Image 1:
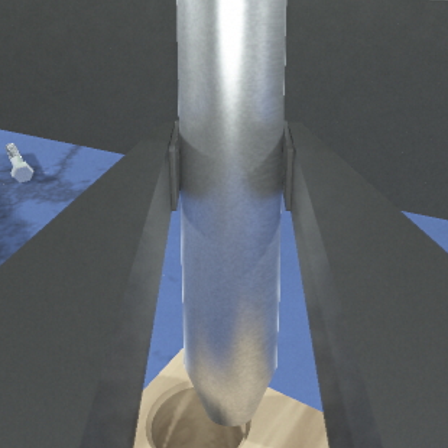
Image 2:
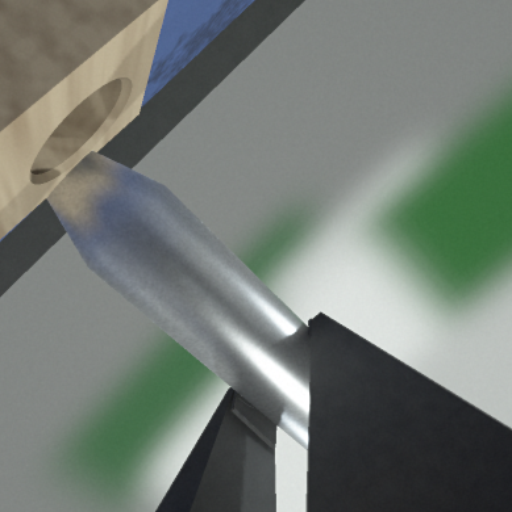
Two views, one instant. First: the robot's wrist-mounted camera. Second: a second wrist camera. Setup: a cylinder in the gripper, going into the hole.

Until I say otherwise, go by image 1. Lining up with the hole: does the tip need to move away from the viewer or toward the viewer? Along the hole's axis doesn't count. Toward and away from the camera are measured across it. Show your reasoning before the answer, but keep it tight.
Image 1: tip at [230, 407], hole at [198, 420]
Image 2: tip at [69, 174], hole at [82, 132]
Let g be the gap along the axis, d the offset away from image 1's camera, and s the offset to the right in image 1
s ≈ 9.5 mm
In image 1 it looks 2.2 mm out along the axis: 0.65 g + 0.76 d - 0.03 s = 2.2
In image 2 it looks 3.8 mm out along the axis: 0.97 g + 0.23 d + 0.08 s = 3.8
Solving: g = 3.0 mm, d = 0.7 mm
Final answer: Toward

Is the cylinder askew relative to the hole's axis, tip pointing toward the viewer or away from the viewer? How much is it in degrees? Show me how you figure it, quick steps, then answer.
Tip at [230, 407]
50 mm back along its center line: [230, 247]
If it were straight, that would be at [223, 263]
The difference has a component of 17.9 px away from the viewer
At about 2.26 px/mm, that's 17.9 / 2.26 = 7.9 mm
Its rear end leans asin(7.9 / 50) = 9° that way, so its tip points toward the viewer
Final answer: Toward, 9°

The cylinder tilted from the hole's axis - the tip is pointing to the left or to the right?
Left

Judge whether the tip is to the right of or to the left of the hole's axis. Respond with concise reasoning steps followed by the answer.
Tip at [230, 407], hole at [198, 420]
Gap along the axis ≈ 2.9 mm
Pushed straight in, it lands at [230, 415]
Its miss has a component of 32.8 px to the right
Scale that way ≈ 3.47 px/mm
Offset = 32.8 / 3.47 = 9.5 mm
Final answer: Right
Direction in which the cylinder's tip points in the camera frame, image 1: [0.00, 0.97, 0.24]
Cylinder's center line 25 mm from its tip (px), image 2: [156, 253]
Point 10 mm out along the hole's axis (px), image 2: [119, 168]
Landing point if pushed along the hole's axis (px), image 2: [59, 164]
